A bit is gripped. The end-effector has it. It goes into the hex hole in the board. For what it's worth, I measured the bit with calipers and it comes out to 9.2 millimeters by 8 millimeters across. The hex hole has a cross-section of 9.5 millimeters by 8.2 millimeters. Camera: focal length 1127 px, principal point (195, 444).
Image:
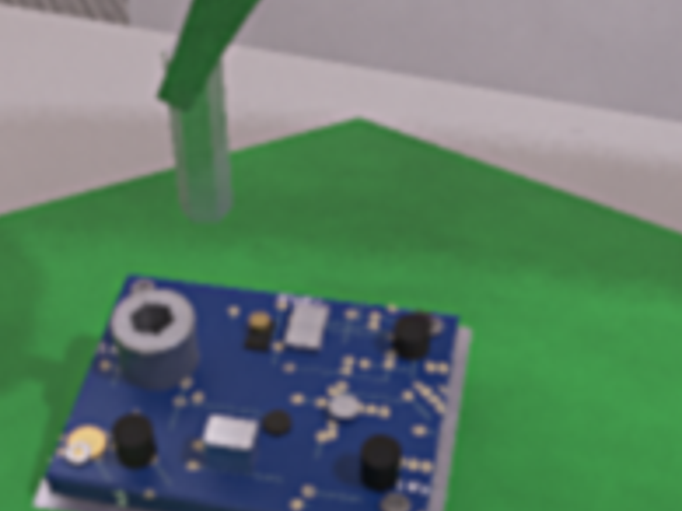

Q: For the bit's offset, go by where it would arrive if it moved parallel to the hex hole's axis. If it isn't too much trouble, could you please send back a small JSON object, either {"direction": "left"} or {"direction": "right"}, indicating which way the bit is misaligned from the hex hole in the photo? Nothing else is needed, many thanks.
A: {"direction": "right"}

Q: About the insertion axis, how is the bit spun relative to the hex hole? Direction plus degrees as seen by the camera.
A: CCW 12°

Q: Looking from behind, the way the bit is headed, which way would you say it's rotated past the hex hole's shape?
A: Counterclockwise.
